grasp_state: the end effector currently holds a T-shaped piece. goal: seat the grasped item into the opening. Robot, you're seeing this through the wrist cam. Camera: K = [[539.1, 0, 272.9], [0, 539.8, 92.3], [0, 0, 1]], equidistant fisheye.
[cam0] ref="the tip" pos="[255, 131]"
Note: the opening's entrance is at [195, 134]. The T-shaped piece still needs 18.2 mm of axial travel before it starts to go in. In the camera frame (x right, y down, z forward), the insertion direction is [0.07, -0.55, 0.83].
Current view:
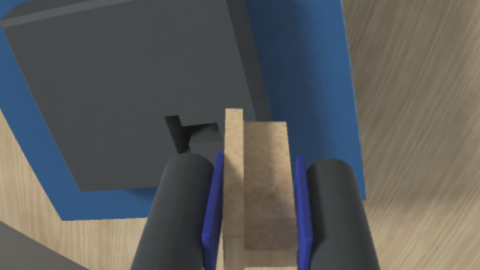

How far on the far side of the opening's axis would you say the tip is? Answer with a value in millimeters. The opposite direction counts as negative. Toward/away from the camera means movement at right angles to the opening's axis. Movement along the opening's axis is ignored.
-21.1

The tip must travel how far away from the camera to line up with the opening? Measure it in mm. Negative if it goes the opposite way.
21.1
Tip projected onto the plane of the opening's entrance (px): [261, 93]
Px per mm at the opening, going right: 3.1

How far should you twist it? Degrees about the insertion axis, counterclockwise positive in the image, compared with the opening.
+13.6

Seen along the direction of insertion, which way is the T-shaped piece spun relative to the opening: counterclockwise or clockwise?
It's spun clockwise.

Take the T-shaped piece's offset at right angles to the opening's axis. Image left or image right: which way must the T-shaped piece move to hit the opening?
Image left
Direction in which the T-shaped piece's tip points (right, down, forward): [-0.05, -0.60, 0.80]

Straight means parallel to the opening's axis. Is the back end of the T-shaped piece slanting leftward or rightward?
It slants rightward.
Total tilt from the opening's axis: 7.8°
